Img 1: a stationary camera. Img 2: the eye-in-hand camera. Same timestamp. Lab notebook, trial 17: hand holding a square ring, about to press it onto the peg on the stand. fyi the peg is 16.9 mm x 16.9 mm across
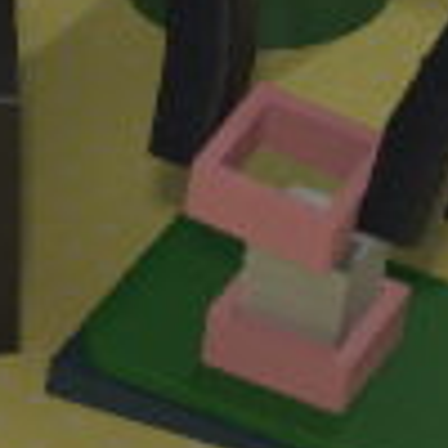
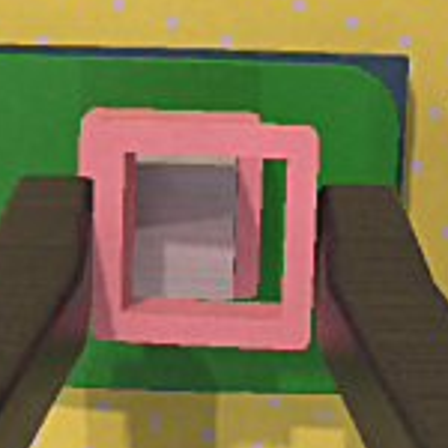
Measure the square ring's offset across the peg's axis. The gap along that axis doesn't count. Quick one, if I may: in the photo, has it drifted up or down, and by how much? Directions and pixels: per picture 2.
Up, 1.7 mm
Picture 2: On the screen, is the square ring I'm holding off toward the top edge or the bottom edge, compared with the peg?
top
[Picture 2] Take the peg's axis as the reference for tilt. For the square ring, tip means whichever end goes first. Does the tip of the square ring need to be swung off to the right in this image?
No.
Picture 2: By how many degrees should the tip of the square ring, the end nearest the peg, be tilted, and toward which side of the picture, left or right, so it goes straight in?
4° to the left
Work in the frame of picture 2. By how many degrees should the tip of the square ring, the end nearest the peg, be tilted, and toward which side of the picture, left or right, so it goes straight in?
4° to the left
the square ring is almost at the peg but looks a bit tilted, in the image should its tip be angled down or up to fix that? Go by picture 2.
its tip should be angled up.
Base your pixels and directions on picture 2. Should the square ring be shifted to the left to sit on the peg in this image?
Yes
